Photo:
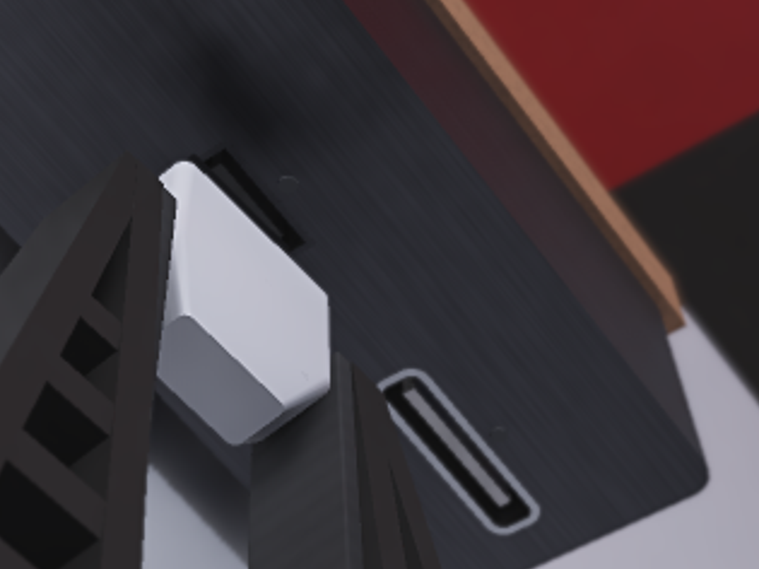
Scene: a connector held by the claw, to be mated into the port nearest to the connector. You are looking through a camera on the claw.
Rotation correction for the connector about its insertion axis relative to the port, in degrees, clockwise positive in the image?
+7
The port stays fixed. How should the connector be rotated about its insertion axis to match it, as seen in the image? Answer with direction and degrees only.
clockwise 7 degrees
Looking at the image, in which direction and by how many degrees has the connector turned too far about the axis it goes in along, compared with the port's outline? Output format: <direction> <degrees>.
counterclockwise 7
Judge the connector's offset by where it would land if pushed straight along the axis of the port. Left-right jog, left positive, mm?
-2.1 mm
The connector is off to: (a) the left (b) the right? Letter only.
a
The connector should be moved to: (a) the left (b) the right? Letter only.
b
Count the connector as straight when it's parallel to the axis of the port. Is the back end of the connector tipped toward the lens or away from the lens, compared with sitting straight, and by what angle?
Toward the lens, 6°
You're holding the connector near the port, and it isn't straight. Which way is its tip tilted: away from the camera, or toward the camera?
away
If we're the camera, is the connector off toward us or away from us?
toward us
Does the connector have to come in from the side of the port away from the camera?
No
